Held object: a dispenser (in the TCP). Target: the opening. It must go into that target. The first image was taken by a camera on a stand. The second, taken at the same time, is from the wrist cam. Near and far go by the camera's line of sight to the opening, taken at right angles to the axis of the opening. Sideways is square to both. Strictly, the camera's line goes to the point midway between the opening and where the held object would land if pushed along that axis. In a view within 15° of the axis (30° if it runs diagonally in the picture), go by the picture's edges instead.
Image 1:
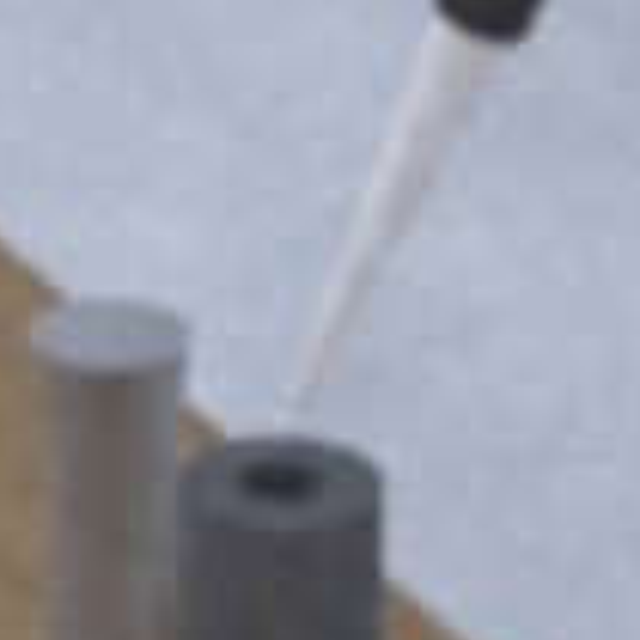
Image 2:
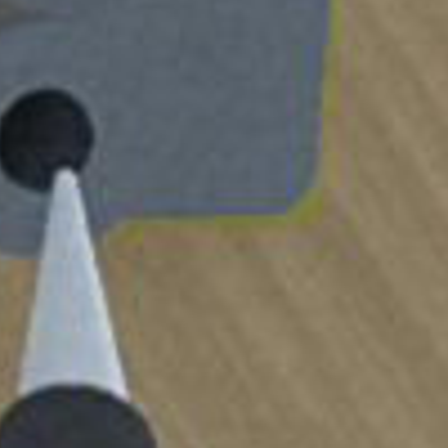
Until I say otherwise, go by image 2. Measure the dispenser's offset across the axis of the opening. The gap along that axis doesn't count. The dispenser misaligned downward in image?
Yes
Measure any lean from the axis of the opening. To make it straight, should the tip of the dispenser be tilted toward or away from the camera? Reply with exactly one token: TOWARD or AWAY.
TOWARD
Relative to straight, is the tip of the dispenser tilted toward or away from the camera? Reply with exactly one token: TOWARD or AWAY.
AWAY
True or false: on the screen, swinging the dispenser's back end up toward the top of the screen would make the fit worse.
False
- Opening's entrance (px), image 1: (281, 481)
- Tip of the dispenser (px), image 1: (285, 426)
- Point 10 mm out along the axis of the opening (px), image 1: (282, 403)
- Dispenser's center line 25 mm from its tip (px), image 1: (375, 238)
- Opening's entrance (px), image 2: (44, 140)
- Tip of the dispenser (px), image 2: (65, 179)
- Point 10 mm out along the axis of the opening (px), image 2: (86, 162)
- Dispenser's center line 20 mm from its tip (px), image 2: (68, 262)
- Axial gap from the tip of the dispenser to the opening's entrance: 6 mm
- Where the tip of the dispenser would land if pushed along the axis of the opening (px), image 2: (41, 166)
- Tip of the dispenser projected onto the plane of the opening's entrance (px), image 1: (285, 471)
